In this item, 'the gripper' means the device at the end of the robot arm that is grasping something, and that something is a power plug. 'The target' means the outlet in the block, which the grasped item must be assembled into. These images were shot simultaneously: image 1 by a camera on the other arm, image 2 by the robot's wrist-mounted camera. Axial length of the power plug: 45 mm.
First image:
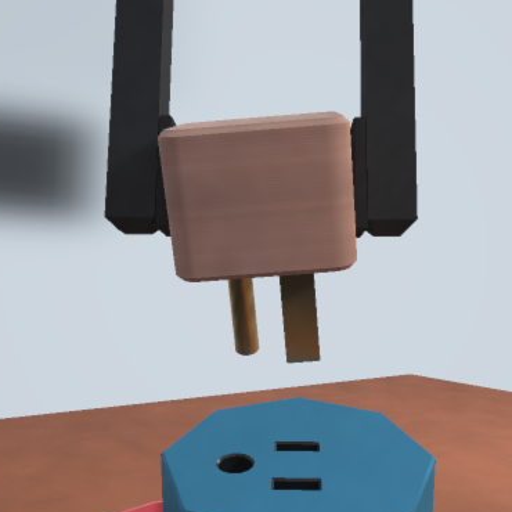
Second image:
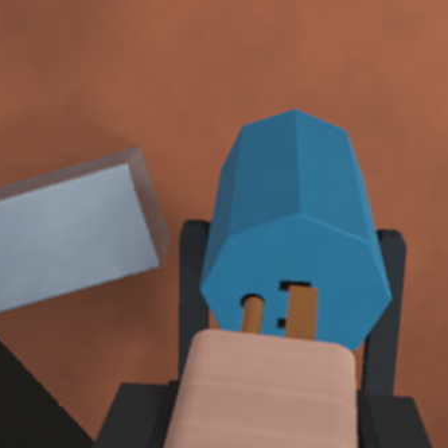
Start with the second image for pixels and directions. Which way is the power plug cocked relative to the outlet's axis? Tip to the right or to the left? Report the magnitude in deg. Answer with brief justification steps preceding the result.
Tip at (280, 306)
30 mm back along its center line: (265, 433)
If it were straight, that would be at (280, 427)
The difference has a component of 14.4 px to the left
At about 5.4 px/mm, that's 14.4 / 5.4 = 2.7 mm
Its rear end leans asin(2.7 / 30) = 5° that way, so its tip points to the right
=> 5 deg right

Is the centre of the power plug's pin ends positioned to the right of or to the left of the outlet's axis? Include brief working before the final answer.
Tip at (280, 306), outlet at (274, 304)
Gap along the axis ≈ 16.1 mm
Pushed straight in, it lands at (280, 259)
Its miss has a component of 5.7 px to the right
Scale that way ≈ 3.83 px/mm
Offset = 5.7 / 3.83 = 1.5 mm
=> right

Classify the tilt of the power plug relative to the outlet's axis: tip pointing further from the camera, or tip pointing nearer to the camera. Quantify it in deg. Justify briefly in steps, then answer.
If it were straight, the power plug would be seen about 43° from end-on
It's seen about 48° from end-on
Its rear end leans 48 - 43 = 5° further from the camera, so its tip points nearer to the camera
=> 5 deg nearer

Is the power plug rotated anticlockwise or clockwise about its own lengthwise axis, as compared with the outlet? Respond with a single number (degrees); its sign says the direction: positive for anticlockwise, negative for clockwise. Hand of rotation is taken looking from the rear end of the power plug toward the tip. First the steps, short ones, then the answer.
Across its tip, its midline runs from (245, 302) to (315, 310)
Matched to the outlet, that would run from (245, 301) to (315, 310)
So it's rolled about 1° anticlockwise
=> +1

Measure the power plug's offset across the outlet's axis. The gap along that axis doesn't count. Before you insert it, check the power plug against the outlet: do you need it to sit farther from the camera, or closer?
Farther
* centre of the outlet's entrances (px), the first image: (268, 463)
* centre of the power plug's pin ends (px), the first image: (277, 349)
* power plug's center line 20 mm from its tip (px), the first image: (268, 252)
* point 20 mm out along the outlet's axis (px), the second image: (273, 368)
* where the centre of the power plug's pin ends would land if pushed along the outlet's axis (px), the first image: (276, 424)

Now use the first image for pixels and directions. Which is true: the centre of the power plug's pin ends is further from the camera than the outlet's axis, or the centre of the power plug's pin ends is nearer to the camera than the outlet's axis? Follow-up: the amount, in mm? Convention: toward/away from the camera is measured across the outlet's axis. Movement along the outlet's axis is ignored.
14.8 mm further

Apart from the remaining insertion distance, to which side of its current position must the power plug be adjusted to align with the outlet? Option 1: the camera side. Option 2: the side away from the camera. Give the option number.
1

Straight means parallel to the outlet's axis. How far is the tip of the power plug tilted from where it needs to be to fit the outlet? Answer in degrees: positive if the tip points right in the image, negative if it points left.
+5°
